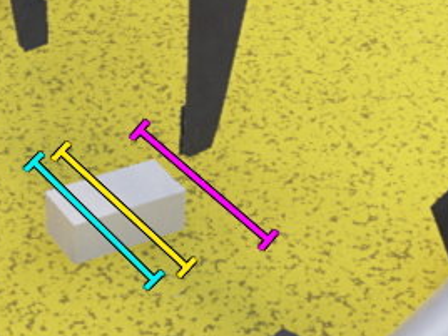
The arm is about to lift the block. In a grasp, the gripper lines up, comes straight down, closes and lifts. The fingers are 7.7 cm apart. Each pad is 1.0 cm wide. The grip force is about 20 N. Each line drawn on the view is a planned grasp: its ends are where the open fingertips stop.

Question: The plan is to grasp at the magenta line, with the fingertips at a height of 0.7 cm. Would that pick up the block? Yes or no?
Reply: No
